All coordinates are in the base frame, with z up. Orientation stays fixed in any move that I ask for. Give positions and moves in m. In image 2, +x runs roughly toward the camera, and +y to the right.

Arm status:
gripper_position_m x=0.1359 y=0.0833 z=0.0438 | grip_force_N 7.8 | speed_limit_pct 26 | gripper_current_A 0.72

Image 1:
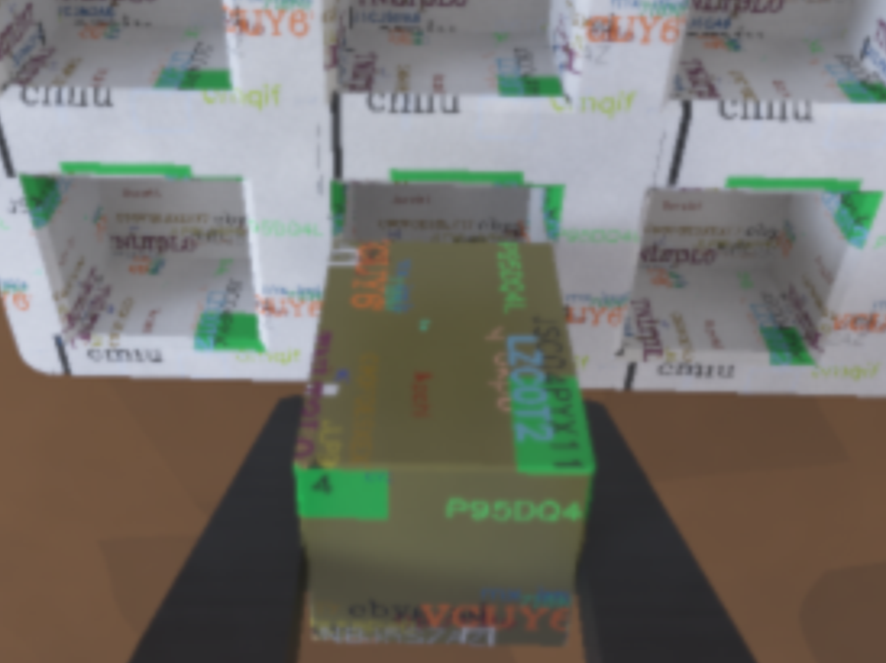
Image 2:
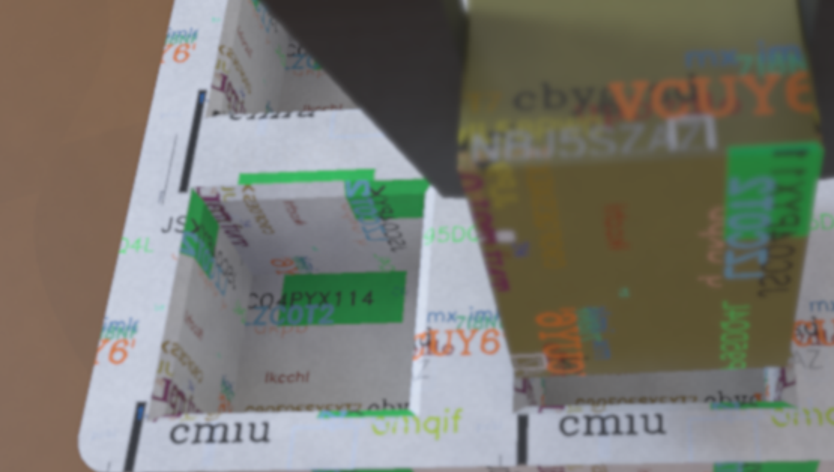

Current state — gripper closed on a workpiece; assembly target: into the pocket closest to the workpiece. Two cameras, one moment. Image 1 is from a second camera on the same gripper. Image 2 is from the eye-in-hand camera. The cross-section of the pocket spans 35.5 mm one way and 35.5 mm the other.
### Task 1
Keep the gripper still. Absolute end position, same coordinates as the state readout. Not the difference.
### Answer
x=0.1359 y=0.0833 z=0.0438
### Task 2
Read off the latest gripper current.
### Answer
0.72 A
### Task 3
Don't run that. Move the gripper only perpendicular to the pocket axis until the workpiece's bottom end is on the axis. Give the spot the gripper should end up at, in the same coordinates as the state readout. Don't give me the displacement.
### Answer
x=0.1340 y=0.0838 z=0.0438
